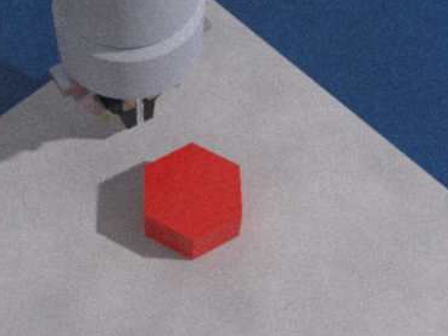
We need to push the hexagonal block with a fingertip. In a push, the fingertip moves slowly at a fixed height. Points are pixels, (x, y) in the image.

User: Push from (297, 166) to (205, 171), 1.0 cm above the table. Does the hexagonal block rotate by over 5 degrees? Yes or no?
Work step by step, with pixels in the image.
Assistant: In the image, it goes mostly left.
The center of mass is at (192, 200).
The push's line passes above the center of mass.
Pushing left, above the center of mass, turns it counterclockwise.
Answer: Yes
